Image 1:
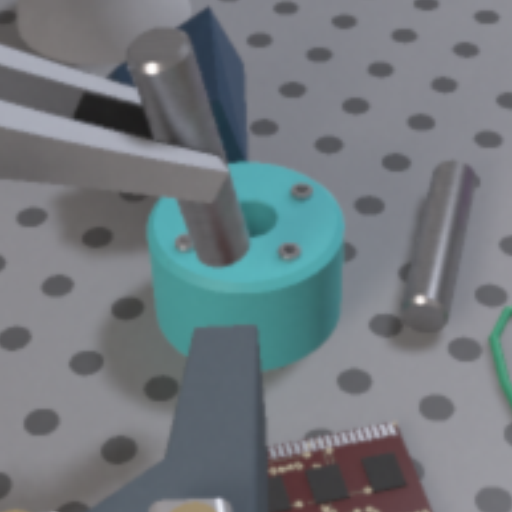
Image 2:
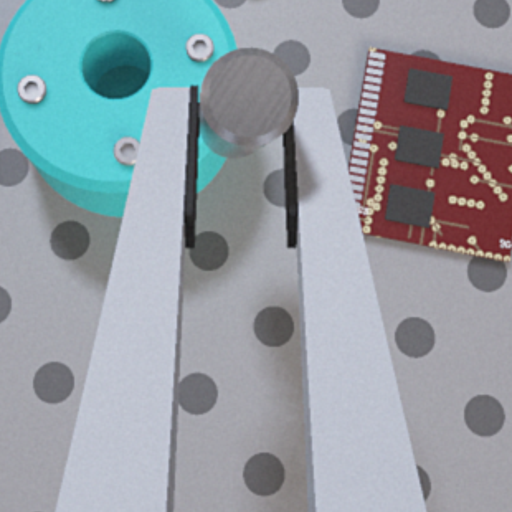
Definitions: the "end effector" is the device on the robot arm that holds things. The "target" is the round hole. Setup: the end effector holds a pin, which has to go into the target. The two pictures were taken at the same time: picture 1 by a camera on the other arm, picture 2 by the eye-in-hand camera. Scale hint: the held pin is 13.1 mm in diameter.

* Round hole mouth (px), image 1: [248, 217]
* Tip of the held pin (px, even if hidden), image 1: [223, 249]
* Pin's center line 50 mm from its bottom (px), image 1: [170, 86]
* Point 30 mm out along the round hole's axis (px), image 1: [245, 122]
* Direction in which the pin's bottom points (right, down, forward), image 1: [0.19, 0.58, 0.79]
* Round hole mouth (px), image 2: [116, 65]
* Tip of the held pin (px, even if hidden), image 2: [233, 124]
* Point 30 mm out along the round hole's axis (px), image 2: [99, 12]
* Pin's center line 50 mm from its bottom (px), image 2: [246, 102]
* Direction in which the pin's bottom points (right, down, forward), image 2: [-0.04, 0.04, 1.00]
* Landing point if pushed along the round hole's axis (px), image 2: [232, 143]
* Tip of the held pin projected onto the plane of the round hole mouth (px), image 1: [226, 295]
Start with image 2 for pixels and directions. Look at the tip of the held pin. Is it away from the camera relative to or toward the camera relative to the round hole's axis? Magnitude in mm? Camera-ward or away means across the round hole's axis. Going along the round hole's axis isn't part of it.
Toward, 20 mm
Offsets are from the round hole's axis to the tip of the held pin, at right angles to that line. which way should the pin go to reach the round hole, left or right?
left
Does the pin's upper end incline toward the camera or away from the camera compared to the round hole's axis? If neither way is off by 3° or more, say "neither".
Toward
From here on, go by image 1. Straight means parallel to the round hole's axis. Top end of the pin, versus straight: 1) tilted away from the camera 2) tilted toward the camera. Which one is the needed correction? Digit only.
1
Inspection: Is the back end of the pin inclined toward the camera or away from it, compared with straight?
The back end is inclined 6° toward the camera.
